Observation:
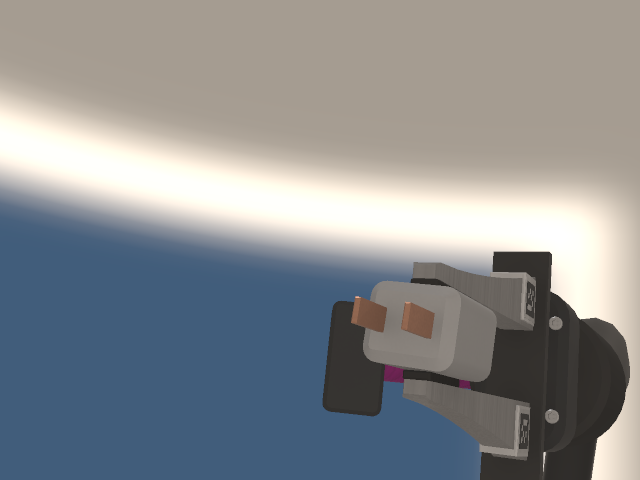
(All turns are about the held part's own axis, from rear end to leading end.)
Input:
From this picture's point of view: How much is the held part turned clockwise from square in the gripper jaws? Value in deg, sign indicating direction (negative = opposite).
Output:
4
